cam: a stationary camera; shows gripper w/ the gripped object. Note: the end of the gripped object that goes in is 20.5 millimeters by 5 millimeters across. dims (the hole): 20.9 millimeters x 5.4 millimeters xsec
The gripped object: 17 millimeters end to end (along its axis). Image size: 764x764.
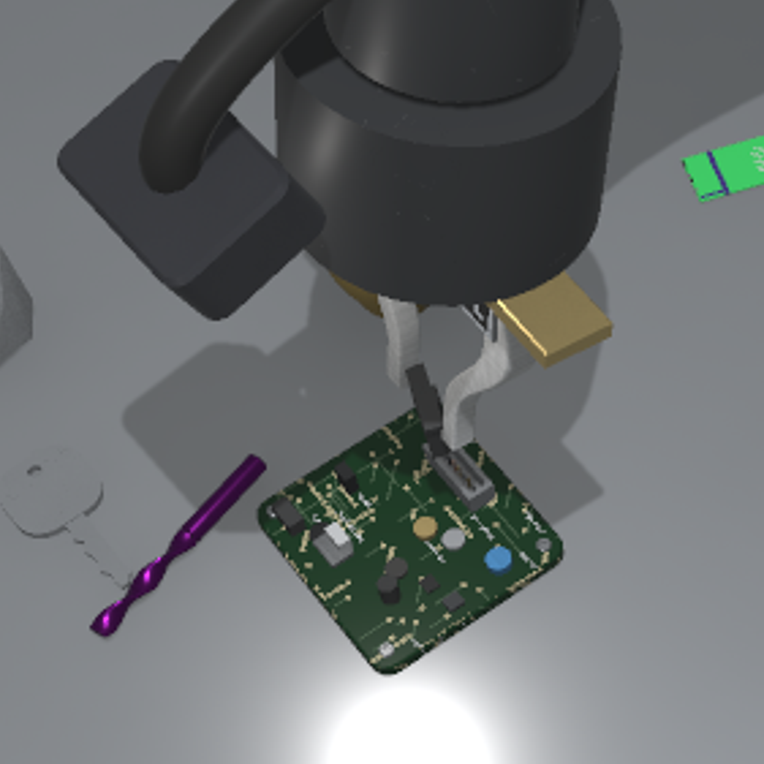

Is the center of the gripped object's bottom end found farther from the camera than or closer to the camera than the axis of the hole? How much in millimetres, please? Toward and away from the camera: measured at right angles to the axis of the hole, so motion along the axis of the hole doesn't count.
2 mm closer
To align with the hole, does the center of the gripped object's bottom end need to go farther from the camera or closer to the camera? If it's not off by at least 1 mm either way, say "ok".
Farther
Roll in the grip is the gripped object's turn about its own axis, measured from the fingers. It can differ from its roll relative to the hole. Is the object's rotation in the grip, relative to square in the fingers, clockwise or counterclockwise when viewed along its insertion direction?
Clockwise
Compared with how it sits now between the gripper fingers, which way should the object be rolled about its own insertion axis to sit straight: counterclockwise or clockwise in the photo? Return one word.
counterclockwise
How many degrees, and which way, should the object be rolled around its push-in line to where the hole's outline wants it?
19° counterclockwise.
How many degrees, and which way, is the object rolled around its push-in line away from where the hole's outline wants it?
19° clockwise.
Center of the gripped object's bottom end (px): (431, 428)
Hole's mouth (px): (457, 464)
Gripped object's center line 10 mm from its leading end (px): (427, 409)
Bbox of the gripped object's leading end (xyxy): [413, 397, 450, 459]
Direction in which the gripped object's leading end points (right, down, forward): [-0.06, 0.54, 0.84]
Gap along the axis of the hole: 25 mm
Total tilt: 0°
